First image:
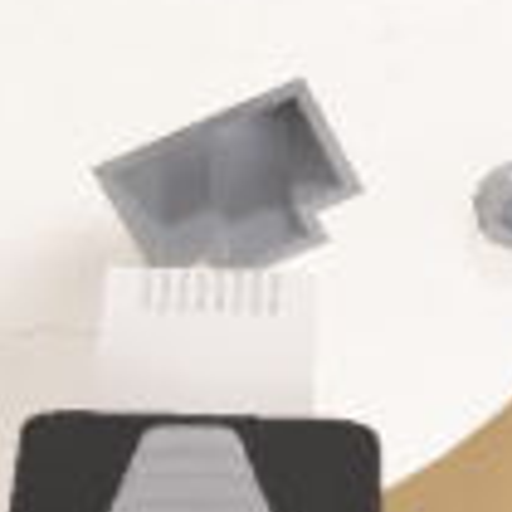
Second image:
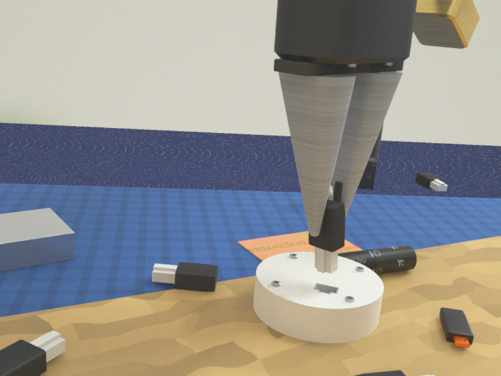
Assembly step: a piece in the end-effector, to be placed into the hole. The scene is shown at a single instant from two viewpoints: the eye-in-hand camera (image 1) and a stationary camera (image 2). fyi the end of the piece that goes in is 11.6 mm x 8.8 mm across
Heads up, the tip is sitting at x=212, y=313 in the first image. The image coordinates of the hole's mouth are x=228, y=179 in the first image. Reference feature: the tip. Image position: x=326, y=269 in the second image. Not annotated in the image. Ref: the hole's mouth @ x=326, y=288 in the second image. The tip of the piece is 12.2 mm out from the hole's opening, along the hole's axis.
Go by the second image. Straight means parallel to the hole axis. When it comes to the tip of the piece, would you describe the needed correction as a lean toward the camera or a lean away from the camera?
Toward
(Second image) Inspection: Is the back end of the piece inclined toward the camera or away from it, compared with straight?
The back end is inclined 2° toward the camera.
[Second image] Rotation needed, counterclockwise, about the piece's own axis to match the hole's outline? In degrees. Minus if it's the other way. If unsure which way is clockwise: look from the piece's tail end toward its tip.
26
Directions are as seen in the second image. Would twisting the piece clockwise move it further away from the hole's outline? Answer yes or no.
Yes
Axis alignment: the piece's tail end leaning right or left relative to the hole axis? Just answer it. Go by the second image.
Left
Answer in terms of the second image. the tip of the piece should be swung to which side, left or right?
left
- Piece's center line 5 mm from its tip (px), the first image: x=208, y=371
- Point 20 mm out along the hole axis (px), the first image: x=238, y=375
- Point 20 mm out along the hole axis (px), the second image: x=330, y=257
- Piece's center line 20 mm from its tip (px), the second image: x=326, y=237
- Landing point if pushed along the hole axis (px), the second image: x=323, y=288
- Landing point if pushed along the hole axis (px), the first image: x=207, y=197
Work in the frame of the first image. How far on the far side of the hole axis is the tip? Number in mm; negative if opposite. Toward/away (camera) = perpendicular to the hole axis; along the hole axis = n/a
1
